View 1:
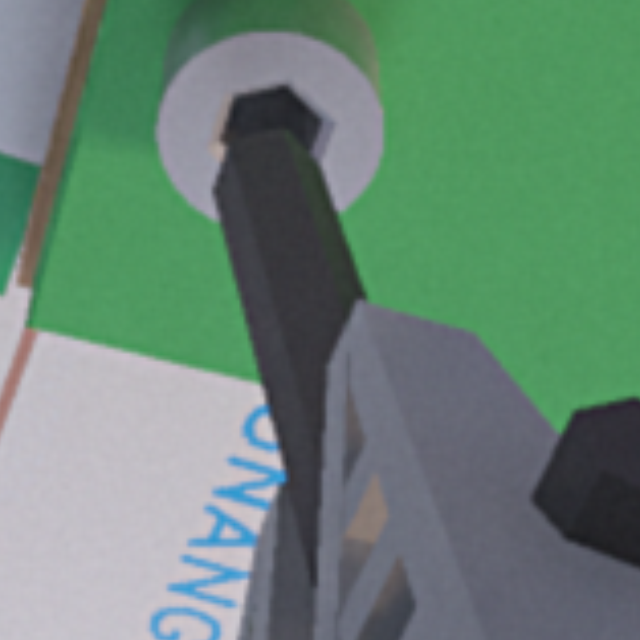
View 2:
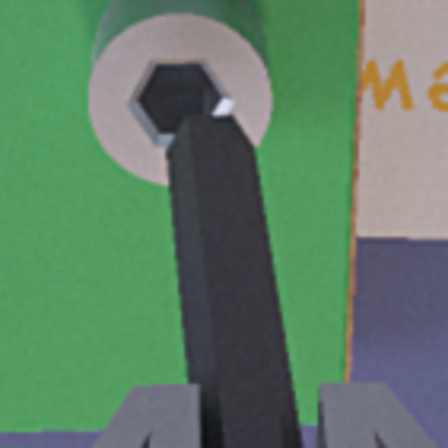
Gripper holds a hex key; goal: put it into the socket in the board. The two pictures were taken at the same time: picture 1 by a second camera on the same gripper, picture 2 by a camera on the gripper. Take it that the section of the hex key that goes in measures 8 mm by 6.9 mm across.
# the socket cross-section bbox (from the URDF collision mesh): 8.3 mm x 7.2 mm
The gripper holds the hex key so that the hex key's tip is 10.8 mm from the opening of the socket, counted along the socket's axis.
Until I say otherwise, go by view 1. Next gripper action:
Swing the hex key's back end 9 degrees left, pivoting on its tip. Shift the hex key 3 mm away from the camera. Then push it straight in.
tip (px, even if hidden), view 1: (264, 173)
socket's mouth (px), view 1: (270, 136)
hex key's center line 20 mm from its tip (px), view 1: (310, 325)
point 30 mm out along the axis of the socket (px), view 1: (269, 364)
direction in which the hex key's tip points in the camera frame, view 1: [-0.15, -0.63, 0.76]
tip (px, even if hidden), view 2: (209, 145)
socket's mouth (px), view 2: (179, 103)
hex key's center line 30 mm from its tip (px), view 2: (240, 384)
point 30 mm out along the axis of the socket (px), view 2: (176, 277)
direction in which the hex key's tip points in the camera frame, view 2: [-0.07, -0.75, 0.65]
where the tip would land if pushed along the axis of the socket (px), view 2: (208, 89)
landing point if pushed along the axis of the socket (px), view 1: (265, 100)
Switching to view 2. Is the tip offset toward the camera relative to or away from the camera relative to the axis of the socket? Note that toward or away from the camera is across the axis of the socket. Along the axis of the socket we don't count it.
toward
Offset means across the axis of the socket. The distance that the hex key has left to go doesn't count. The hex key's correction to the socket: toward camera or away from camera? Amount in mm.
Away from camera, 1 mm.
